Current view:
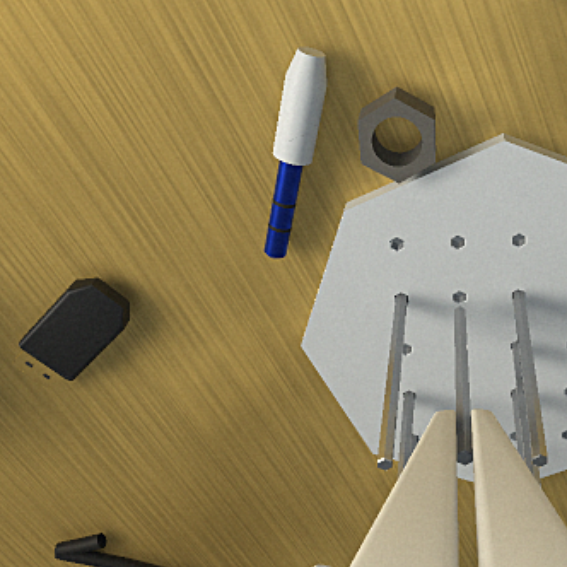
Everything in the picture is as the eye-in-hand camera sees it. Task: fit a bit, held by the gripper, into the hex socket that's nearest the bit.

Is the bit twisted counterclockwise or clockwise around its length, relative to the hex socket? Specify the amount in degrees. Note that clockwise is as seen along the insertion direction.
Hard to tell from this view: somewhere between 31° clockwise and 6° counterclockwise. A closer look or another angle would help.

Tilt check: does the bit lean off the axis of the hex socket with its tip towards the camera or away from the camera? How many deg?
away, 9°

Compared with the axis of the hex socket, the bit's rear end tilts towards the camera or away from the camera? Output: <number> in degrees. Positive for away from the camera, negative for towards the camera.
-9

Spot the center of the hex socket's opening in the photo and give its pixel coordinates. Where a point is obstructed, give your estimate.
(459, 297)

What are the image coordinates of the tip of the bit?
(459, 311)

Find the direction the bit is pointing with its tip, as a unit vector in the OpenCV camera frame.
[0.00, -0.45, 0.89]

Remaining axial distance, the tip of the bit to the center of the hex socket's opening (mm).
8.0 mm

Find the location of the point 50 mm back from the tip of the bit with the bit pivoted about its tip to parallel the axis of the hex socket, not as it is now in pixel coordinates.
(461, 421)
